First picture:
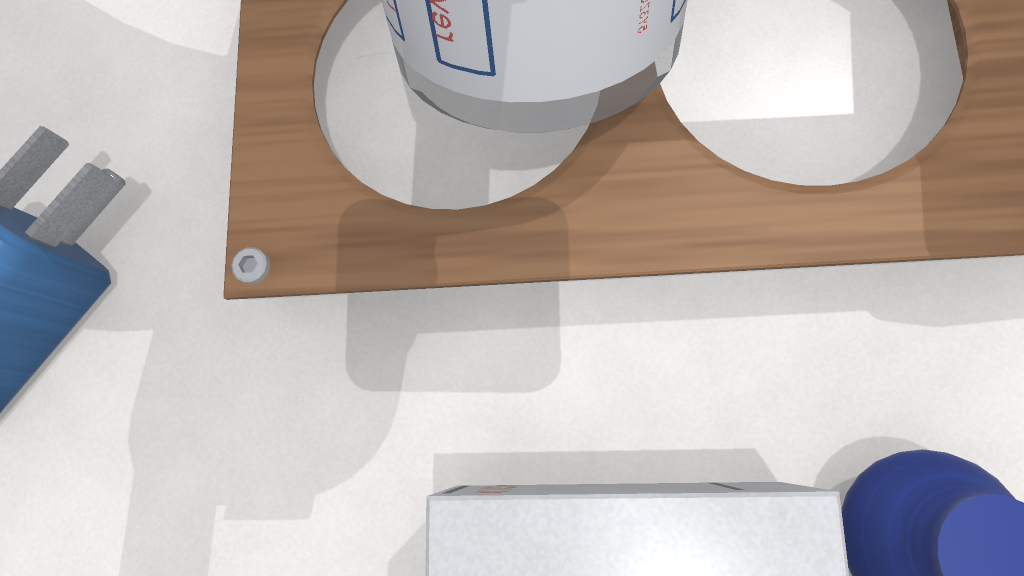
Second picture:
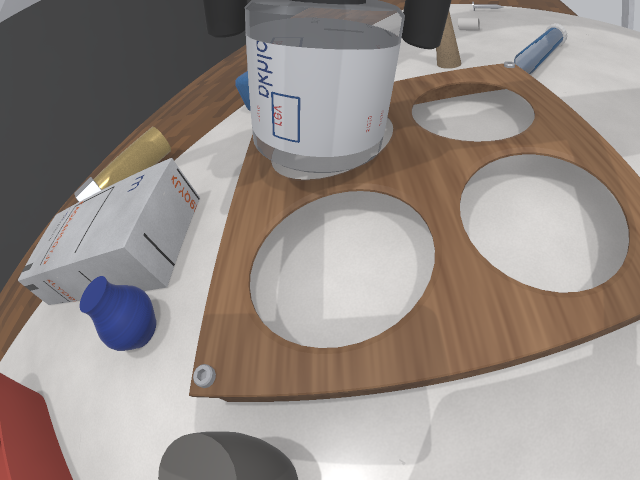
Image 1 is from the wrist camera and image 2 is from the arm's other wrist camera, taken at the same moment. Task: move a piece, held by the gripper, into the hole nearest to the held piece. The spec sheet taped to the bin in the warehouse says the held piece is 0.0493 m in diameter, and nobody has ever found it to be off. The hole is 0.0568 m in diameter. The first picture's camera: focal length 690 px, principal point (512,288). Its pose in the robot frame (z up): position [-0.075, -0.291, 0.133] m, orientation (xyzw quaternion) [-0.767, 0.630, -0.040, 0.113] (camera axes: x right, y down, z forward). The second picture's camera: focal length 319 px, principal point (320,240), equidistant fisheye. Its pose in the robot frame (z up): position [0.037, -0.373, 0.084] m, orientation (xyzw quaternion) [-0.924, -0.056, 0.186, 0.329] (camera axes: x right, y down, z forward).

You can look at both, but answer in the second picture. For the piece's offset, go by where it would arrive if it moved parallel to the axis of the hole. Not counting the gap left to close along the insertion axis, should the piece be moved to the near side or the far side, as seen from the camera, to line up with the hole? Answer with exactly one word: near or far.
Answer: far
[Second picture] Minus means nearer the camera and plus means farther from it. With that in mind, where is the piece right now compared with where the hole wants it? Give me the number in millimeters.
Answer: -16 mm
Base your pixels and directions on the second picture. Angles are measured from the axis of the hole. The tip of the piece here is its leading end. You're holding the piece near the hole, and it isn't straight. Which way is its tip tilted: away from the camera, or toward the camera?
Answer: away
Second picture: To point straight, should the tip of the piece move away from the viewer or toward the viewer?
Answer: toward
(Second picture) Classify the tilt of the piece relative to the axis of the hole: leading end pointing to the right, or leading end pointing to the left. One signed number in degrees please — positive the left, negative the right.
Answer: 20
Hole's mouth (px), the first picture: (454,67)
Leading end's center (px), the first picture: (537,41)
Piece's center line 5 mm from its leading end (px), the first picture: (535,16)
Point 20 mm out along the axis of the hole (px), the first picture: (434,2)
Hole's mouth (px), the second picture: (329,136)
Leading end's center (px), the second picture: (317,137)
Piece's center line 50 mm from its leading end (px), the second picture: (325,8)
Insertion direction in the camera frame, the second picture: [0.31, 0.63, 0.71]
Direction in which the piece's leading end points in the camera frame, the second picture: [-0.05, 0.65, 0.76]
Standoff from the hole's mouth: 10 mm
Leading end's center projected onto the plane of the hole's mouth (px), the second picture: (325,157)
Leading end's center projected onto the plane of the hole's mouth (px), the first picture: (539,71)
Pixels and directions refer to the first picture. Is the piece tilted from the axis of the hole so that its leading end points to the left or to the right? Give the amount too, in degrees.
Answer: Left, 4°
